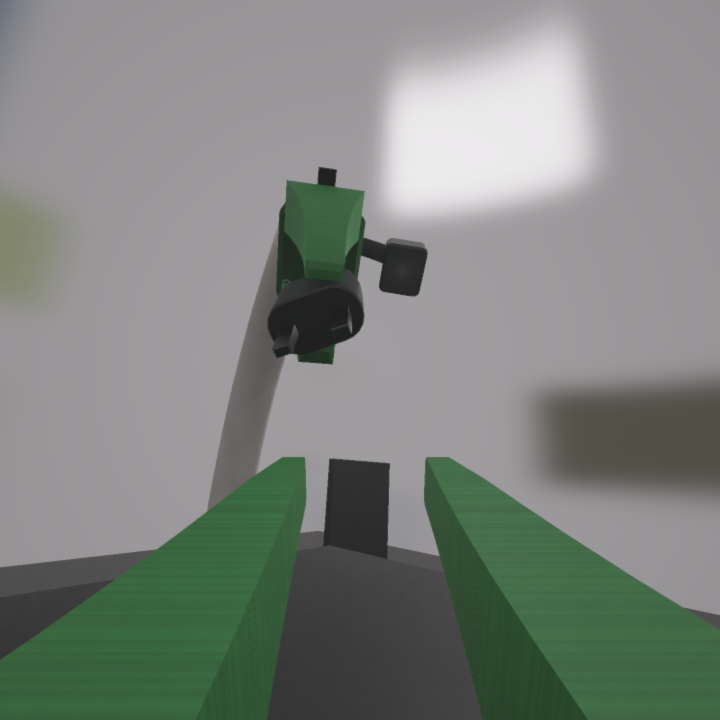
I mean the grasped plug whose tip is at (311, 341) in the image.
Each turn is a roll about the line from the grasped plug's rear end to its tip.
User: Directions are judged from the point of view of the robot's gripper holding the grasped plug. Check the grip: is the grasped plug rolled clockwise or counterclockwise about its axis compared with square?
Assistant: Clockwise
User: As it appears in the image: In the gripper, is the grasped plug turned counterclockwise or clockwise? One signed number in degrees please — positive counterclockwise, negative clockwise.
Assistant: 27
